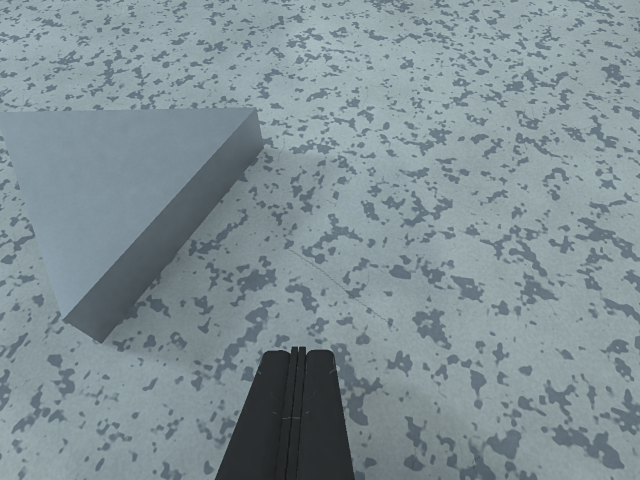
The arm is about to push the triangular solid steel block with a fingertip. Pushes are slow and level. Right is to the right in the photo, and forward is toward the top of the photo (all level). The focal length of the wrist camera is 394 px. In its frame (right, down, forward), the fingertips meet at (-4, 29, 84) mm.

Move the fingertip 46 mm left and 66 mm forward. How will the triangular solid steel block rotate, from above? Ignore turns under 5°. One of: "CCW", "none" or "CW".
CCW
